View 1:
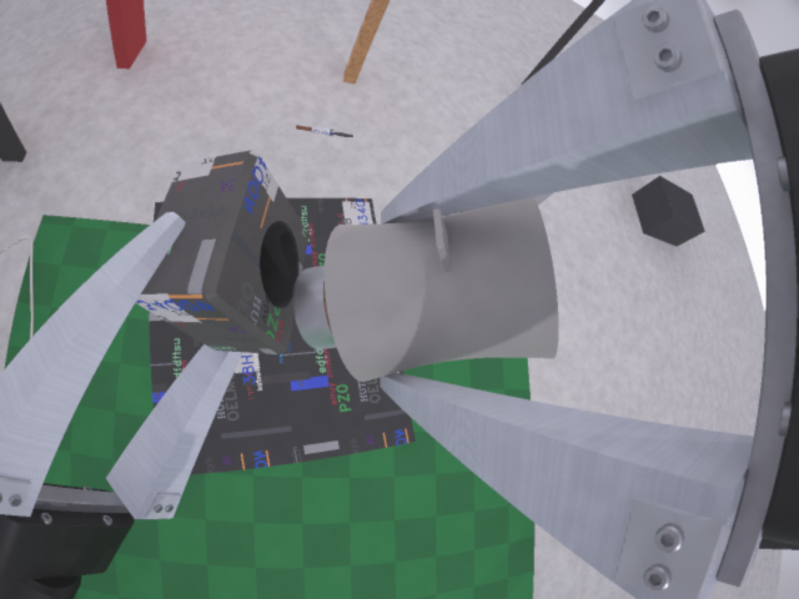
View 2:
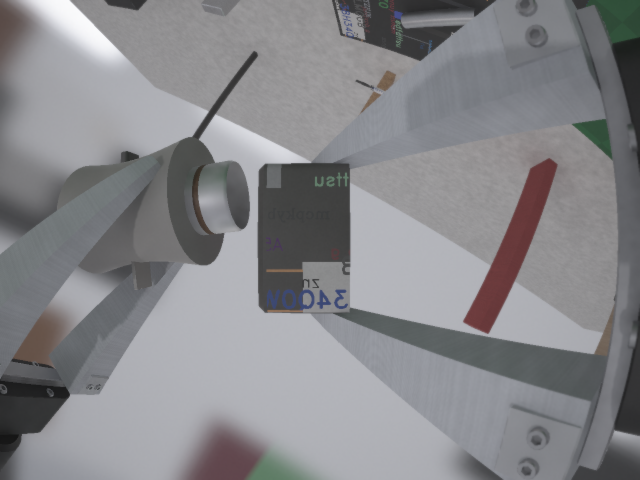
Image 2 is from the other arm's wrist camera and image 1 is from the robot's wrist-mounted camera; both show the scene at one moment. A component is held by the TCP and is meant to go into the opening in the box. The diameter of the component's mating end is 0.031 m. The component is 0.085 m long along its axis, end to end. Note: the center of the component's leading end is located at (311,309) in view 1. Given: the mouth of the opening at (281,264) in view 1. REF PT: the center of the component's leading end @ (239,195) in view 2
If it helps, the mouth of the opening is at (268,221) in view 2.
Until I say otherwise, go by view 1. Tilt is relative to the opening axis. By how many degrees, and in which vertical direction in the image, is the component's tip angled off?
8° down

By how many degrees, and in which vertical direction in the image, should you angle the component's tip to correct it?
8° up

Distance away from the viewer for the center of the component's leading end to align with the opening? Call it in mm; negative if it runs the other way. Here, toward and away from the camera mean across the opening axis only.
-3.7

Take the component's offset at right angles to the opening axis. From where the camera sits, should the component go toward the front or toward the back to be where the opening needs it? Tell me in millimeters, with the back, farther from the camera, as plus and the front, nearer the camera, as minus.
-3.7 mm

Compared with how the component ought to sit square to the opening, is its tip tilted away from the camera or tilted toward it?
Away from the camera

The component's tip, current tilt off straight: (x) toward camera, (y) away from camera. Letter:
y

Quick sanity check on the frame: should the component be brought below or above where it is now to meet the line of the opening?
Above
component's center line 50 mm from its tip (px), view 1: (441,289)
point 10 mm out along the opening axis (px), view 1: (305,263)
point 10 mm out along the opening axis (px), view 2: (247,221)
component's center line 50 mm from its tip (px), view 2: (145,210)
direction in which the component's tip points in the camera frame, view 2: [0.99, -0.10, -0.10]
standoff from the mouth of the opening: 10.9 mm
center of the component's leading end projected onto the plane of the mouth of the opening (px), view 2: (263,194)
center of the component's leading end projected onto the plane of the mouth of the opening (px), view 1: (285,308)
